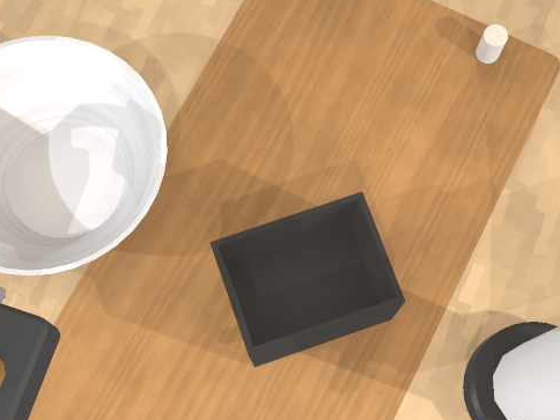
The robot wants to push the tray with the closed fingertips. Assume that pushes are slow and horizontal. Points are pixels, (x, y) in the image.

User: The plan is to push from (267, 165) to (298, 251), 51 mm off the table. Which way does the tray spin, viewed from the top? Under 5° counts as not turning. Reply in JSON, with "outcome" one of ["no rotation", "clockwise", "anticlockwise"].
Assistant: {"outcome": "no rotation"}
